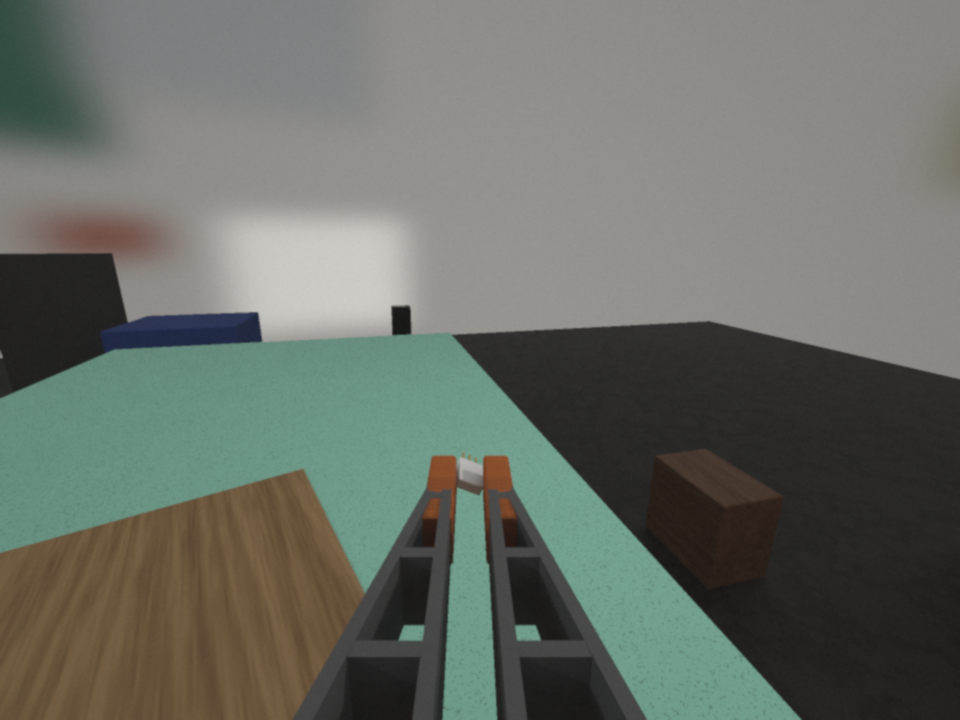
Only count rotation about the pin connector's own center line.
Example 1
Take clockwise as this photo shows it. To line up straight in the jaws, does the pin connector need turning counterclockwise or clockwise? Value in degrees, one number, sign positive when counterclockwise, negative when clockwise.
+23
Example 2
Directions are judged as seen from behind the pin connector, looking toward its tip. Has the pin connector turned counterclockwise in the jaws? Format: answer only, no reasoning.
No
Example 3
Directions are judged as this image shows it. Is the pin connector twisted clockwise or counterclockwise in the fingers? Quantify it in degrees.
Clockwise, 23°
